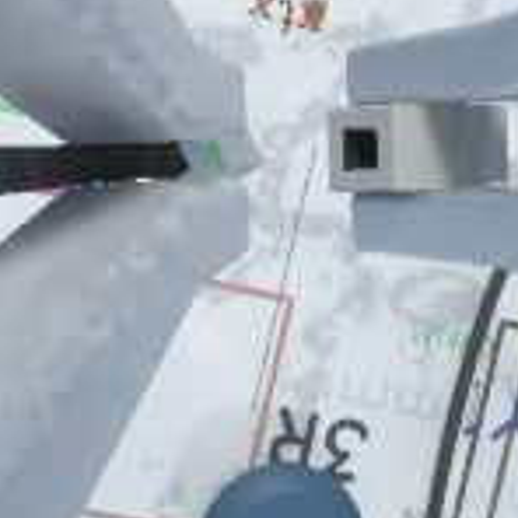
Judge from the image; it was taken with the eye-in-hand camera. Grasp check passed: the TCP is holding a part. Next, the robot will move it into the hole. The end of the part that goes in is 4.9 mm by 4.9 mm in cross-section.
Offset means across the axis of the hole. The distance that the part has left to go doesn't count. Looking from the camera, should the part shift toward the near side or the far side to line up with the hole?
Far side

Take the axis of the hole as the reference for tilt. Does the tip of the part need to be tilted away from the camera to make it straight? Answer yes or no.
no

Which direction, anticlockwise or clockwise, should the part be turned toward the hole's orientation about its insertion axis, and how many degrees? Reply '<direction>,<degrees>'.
clockwise,27

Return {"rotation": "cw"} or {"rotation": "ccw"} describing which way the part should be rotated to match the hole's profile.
{"rotation": "cw"}

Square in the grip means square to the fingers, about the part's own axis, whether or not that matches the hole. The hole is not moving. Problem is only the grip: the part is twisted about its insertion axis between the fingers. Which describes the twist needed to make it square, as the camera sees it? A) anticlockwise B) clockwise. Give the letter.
B
